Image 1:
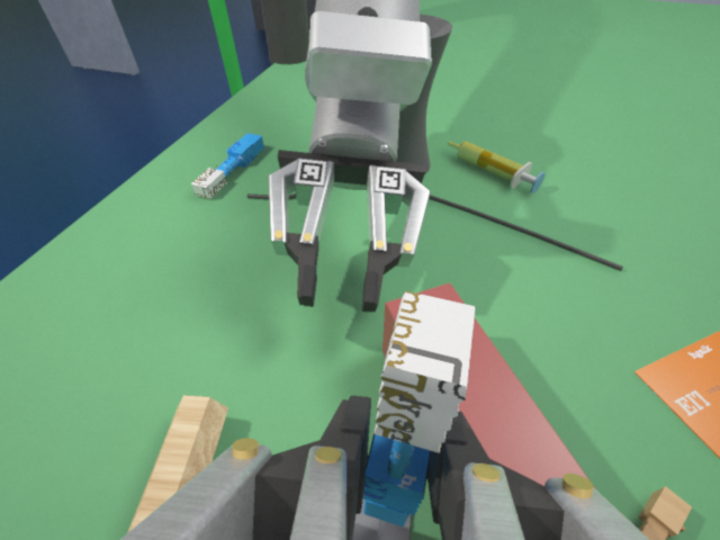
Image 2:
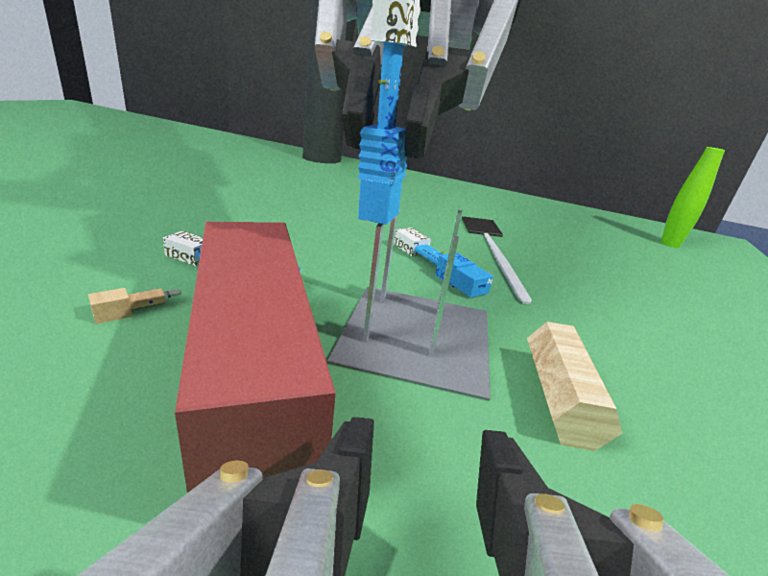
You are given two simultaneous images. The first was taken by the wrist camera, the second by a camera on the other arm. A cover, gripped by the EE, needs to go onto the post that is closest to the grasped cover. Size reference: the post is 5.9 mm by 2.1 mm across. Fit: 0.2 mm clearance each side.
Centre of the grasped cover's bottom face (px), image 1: (389, 491)
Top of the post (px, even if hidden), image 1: (385, 490)
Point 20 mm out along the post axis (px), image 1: (388, 470)
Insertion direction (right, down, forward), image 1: [0.01, 0.68, 0.73]
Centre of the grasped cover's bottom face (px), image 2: (378, 216)
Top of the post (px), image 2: (380, 224)
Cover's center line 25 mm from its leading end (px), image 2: (384, 154)
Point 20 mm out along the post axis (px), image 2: (386, 176)
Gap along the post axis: 3 mm
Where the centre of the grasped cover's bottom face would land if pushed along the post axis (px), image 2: (378, 223)
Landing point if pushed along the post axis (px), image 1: (388, 493)

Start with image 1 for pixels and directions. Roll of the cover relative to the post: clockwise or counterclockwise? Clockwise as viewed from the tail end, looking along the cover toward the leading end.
Clockwise

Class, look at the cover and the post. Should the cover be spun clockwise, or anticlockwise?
anticlockwise

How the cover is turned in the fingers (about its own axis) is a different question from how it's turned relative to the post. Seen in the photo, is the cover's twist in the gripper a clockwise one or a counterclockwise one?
It's a clockwise twist.

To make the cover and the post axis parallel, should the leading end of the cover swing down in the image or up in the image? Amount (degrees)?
0 degrees

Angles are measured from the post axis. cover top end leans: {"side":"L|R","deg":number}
{"side":"R","deg":2}

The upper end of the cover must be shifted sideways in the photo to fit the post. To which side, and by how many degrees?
Left, 2°

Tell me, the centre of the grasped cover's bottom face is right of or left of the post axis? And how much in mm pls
1 mm right

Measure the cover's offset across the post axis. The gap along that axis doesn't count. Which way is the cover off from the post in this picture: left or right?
right

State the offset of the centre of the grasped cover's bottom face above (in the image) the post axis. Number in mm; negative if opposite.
-1
